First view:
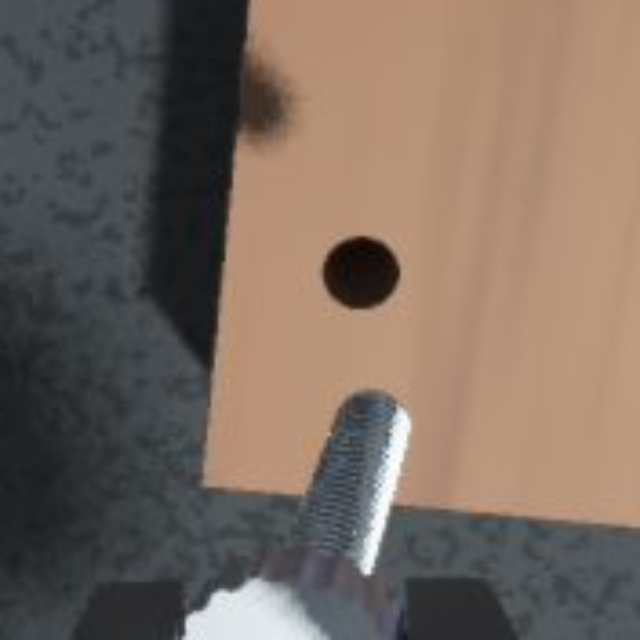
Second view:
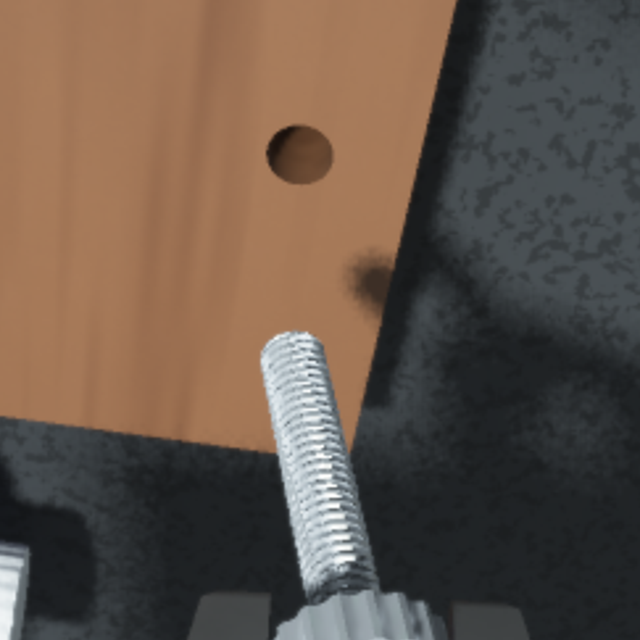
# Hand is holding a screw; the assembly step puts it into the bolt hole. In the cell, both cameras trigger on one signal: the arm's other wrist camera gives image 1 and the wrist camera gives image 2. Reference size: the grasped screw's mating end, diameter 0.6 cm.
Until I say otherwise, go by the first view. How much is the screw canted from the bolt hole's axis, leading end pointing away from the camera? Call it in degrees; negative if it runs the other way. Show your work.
Leading end at (372, 422)
30 mm back along its center line: (312, 606)
If it were straight, that would be at (391, 619)
The difference has a component of 16.3 px closer to the camera
At about 13.45 px/mm, that's 16.3 / 13.45 = 1.2 mm
Its tail end leans asin(1.2 / 30) = 2° that way, so its leading end points farther from the camera
So: 2
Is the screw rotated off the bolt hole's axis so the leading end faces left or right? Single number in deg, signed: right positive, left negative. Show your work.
Leading end at (372, 422)
30 mm back along its center line: (312, 606)
If it were straight, that would be at (391, 619)
The difference has a component of 77.5 px left
At about 15.55 px/mm, that's 77.5 / 15.55 = 5.0 mm
Its tail end leans asin(5.0 / 30) = 10° that way, so its leading end points right
So: 10
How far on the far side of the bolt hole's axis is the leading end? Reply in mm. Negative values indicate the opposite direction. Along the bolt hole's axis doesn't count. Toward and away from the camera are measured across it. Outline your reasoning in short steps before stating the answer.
The first view: leading end at (372, 422), bolt hole at (361, 273)
The second view: leading end at (292, 354), bolt hole at (300, 155)
Let g be the gap along the axis, d the offset away from the first view's camera, and s the offset to the right in the first view
s ≈ -0.2 mm
In the first view it looks 11.5 mm out along the axis: 0.36 g + 0.93 d = 11.5
In the second view it looks 17.4 mm out along the axis: 0.52 g - 0.85 d + 0.09 s = 17.4
Solving: g = 32.9 mm, d = -0.4 mm
So: -0.4
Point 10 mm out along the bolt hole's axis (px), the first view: (365, 314)
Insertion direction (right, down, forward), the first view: [-0.05, -0.46, 0.89]
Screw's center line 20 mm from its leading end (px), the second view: (325, 511)
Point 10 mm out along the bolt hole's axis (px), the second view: (297, 208)
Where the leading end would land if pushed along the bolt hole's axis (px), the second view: (302, 158)
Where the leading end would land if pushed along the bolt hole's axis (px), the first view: (358, 270)
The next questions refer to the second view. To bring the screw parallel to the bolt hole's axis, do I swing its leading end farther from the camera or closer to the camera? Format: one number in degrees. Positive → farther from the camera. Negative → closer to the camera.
1
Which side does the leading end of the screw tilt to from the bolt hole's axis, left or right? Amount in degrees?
10° left
